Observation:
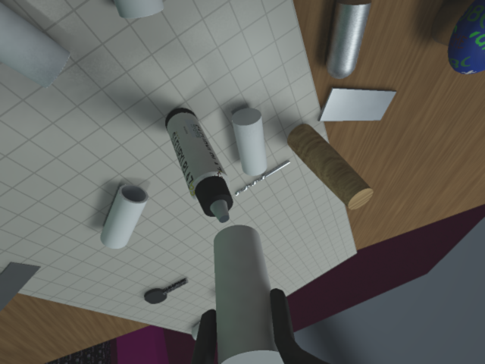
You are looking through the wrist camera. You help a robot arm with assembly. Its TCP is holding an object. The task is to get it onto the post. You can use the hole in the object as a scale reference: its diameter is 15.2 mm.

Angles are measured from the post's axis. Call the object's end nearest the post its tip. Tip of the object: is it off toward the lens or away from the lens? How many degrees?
Away from the lens, 10.2°
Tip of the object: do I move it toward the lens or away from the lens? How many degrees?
Toward the lens, 10.2°
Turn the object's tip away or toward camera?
toward
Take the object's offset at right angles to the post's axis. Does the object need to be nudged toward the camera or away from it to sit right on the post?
Toward it
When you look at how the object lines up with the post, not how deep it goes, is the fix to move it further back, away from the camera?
No
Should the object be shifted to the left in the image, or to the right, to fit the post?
It should be shifted to the left.
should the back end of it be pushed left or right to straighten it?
right
